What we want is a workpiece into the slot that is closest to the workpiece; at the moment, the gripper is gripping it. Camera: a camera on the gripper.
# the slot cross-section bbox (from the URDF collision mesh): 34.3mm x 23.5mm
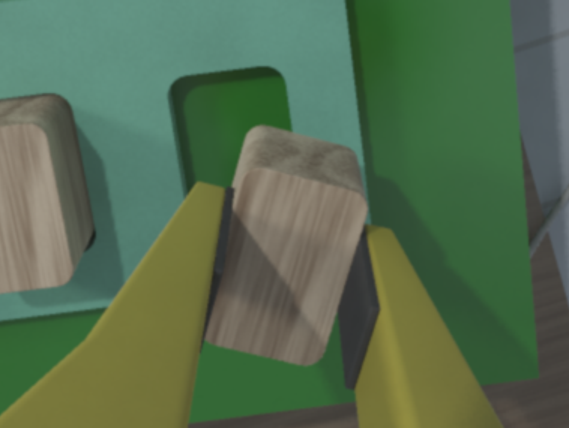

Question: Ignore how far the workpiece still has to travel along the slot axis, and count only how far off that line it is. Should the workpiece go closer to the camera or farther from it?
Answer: Closer
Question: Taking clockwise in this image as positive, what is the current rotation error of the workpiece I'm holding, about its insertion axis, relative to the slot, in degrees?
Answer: +22.6°
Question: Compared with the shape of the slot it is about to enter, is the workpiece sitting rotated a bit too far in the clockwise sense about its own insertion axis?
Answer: Yes
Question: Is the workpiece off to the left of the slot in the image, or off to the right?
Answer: It's off to the right.
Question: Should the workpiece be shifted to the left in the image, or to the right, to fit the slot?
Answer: It should be shifted to the left.
